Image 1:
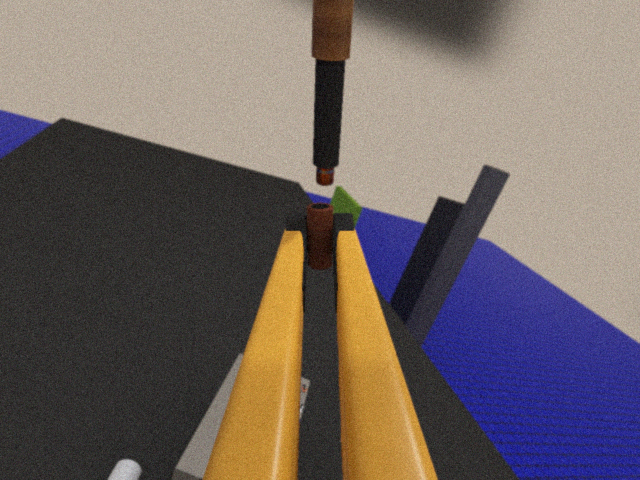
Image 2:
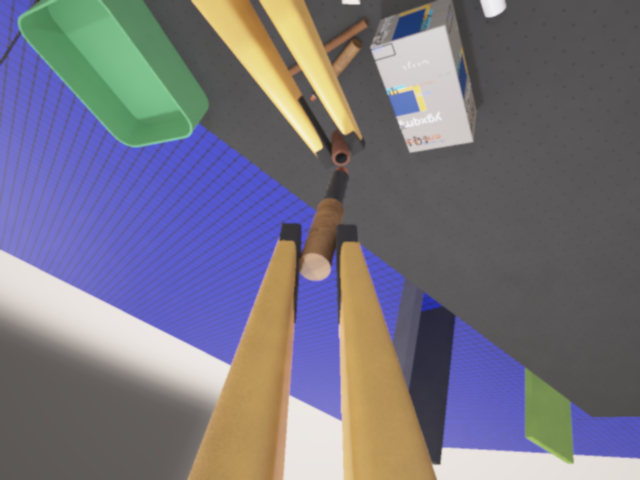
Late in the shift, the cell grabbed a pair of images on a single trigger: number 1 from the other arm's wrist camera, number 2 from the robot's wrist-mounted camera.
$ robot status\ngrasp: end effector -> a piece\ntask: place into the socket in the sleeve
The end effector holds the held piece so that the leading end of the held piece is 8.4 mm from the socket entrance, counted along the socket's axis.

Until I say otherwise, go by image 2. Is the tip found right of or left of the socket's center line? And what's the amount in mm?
left, 0.2 mm
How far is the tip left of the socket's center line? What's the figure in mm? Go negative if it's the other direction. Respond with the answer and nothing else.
0.2
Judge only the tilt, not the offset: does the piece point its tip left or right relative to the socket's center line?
right
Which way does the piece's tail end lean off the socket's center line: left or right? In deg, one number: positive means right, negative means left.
-8.0
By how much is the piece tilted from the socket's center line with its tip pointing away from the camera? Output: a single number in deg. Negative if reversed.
11.3
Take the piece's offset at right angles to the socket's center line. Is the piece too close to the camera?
No.
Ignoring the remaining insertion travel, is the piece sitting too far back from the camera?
Yes.
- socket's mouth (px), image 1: (320, 206)
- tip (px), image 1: (324, 182)
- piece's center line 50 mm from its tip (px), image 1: (331, 32)
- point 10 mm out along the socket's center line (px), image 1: (320, 179)
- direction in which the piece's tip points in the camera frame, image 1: [-0.04, 0.81, 0.58]
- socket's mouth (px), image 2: (341, 158)
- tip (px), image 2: (341, 172)
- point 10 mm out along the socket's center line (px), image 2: (341, 168)
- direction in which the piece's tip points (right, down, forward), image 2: [0.16, -0.52, 0.84]
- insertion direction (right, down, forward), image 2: [0.00, -0.68, 0.74]
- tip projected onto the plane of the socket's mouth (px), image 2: (341, 163)
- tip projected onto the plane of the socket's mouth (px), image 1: (324, 203)
